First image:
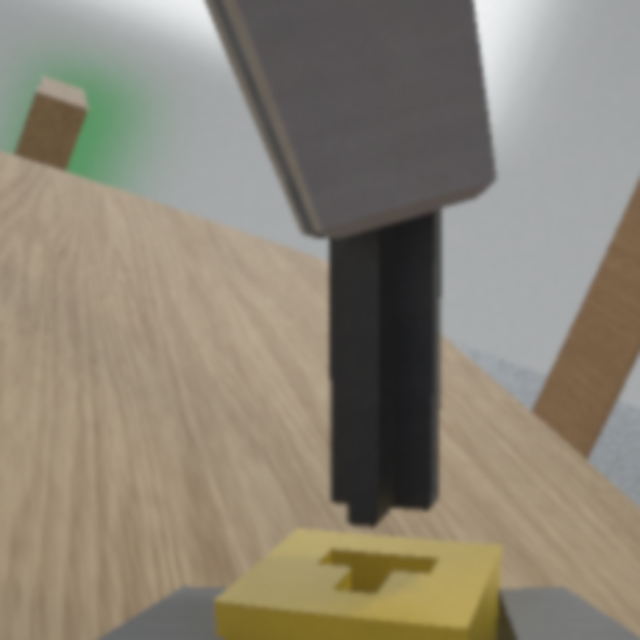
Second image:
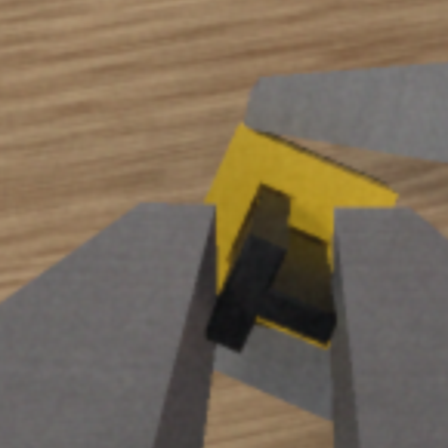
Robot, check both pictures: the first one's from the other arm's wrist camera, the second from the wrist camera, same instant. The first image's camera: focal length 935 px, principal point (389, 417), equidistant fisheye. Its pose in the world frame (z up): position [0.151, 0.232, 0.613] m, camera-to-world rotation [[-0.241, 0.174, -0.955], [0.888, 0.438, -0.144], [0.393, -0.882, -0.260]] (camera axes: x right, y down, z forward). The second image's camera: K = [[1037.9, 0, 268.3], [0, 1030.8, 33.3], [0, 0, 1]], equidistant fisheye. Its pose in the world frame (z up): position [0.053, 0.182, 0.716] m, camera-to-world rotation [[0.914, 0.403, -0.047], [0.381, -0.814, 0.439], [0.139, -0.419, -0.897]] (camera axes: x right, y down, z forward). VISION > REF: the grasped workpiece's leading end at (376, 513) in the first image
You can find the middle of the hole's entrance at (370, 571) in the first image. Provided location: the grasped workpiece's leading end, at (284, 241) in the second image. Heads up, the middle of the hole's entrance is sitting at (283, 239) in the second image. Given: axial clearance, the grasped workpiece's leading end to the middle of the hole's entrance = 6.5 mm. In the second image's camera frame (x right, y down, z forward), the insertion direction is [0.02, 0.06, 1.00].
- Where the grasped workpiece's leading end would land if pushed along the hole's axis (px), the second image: (284, 235)
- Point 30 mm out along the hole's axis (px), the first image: (371, 287)
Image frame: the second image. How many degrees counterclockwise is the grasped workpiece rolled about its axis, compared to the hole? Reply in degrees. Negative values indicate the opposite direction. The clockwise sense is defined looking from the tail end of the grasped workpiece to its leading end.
0
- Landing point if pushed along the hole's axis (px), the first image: (376, 572)
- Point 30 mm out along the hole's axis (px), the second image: (280, 275)
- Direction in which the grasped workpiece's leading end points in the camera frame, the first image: [0.00, 0.98, 0.18]
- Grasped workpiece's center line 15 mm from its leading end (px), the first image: (376, 370)
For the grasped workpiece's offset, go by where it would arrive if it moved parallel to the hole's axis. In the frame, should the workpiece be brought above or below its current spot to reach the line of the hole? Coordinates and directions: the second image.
Below
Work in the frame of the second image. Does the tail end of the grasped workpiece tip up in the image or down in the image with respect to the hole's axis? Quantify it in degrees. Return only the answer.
0°
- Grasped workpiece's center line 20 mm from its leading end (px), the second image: (282, 265)
